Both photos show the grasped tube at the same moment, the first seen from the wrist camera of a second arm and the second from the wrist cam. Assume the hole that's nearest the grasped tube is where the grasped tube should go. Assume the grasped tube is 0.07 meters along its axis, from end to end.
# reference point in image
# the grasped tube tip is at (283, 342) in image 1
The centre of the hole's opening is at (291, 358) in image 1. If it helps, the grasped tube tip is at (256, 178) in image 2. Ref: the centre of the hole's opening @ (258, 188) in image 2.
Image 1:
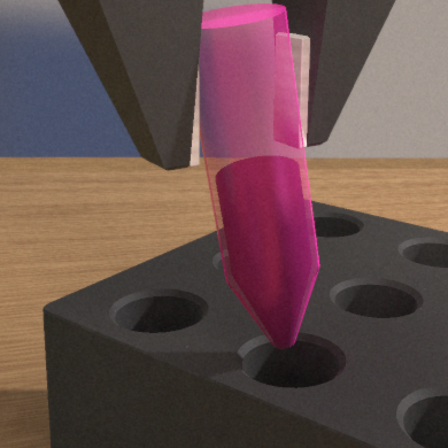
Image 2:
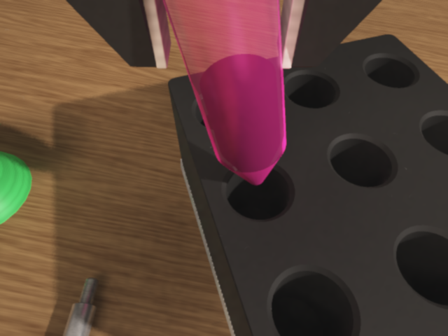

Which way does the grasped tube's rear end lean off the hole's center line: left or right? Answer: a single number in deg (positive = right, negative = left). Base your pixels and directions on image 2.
-11
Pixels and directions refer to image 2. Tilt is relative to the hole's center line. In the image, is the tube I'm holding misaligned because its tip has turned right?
Yes
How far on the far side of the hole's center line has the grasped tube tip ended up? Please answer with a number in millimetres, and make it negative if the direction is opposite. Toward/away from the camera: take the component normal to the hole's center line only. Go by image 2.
1.5
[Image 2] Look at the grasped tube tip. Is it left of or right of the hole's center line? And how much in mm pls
1.1 mm left
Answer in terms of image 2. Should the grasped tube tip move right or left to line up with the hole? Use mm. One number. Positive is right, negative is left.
1.1
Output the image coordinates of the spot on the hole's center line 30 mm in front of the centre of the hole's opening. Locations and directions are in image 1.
(294, 224)
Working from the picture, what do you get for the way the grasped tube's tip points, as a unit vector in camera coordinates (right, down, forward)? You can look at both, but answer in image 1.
[0.13, 0.93, 0.35]
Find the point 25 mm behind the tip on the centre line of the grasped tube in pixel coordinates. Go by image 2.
(245, 123)
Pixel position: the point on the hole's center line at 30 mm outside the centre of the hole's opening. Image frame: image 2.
(269, 123)
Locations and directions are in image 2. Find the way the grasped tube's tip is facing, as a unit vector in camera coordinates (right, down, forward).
[0.19, 0.57, 0.80]
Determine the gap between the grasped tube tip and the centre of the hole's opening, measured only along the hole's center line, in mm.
3.2
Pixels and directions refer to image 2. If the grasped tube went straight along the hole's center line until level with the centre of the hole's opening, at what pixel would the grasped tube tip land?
(255, 183)
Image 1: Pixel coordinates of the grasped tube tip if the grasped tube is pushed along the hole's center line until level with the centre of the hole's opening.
(283, 355)
